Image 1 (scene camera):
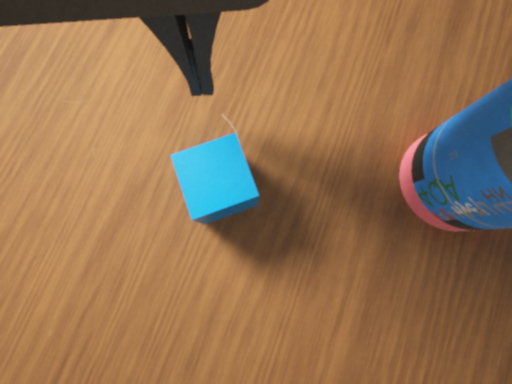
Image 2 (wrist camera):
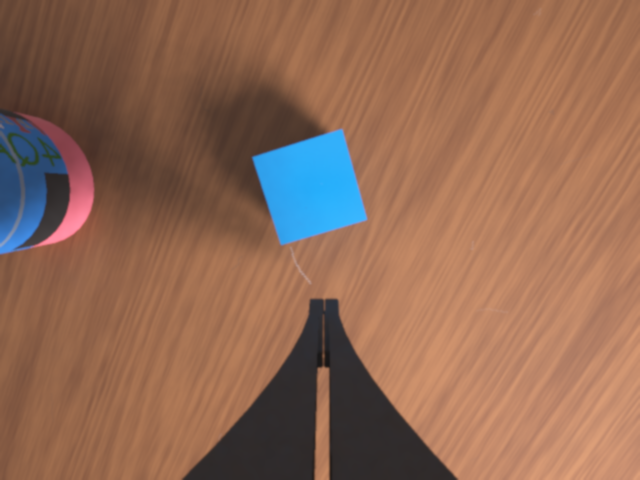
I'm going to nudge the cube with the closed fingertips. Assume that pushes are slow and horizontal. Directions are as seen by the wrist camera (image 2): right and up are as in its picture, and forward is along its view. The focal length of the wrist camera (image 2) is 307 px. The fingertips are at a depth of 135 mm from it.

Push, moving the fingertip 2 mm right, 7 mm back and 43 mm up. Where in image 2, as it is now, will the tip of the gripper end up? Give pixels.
[330, 205]

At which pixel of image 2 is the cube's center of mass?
[312, 188]

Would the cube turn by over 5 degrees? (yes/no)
yes
